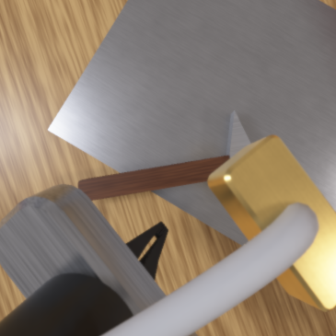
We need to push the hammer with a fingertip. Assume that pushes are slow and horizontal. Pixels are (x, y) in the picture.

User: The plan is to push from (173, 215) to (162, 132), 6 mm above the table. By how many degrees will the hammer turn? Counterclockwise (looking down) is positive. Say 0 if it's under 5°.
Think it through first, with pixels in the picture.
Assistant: In the picture, it goes mostly up.
The center of mass is at (233, 168).
The push's line passes left of the center of mass.
Pushing up, left of the center of mass, turns it clockwise.
Answer: -39
